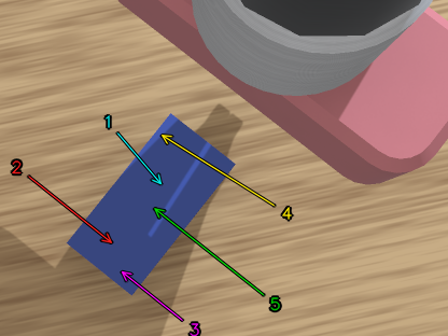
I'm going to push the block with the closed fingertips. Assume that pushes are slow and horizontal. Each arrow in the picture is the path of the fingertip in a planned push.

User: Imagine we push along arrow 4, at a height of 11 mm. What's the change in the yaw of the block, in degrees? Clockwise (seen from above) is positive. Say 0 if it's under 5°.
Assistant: -47
